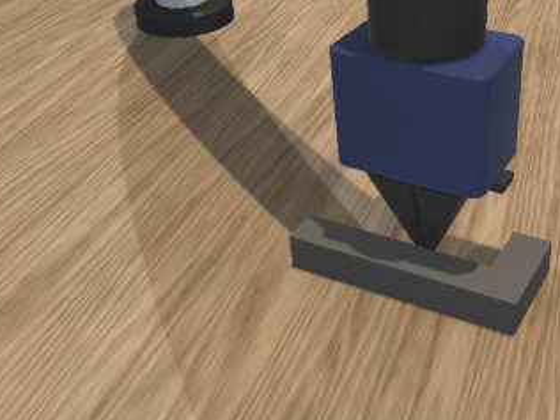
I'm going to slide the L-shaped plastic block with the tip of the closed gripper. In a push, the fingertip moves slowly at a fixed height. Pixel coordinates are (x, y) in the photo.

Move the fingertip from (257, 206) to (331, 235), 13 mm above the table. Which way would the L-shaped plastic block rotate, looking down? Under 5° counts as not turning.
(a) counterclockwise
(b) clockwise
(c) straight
c

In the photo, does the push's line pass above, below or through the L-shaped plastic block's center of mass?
Through it

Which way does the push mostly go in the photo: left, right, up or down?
right
